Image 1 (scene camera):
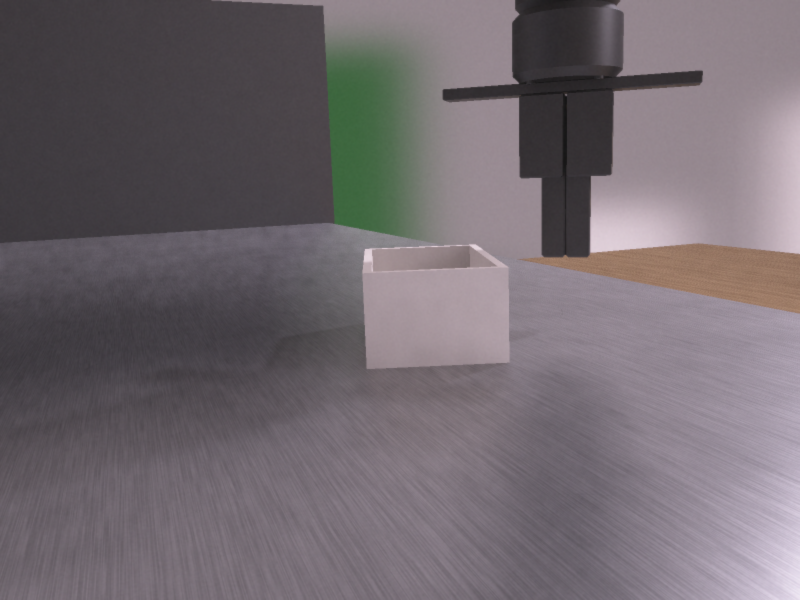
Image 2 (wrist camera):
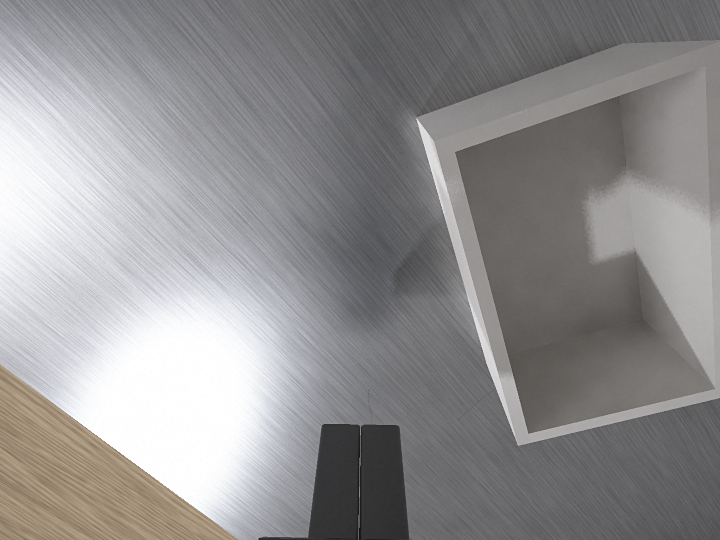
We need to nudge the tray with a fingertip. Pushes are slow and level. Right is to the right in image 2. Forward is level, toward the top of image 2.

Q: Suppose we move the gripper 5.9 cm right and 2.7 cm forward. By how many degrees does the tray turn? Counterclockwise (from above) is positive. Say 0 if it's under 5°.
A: 21

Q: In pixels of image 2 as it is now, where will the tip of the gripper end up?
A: (550, 368)
